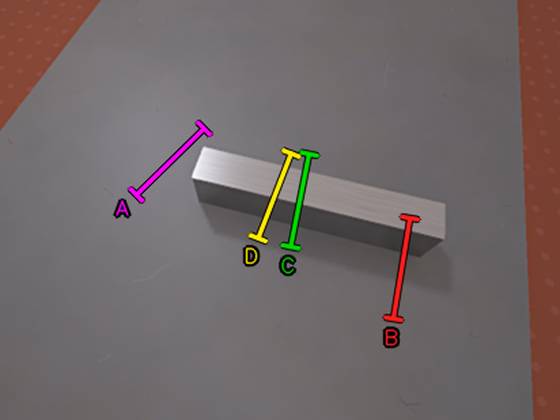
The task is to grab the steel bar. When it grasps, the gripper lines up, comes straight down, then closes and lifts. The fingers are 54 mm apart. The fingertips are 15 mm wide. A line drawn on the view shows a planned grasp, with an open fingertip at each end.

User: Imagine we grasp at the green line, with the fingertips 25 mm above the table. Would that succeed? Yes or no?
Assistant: Yes
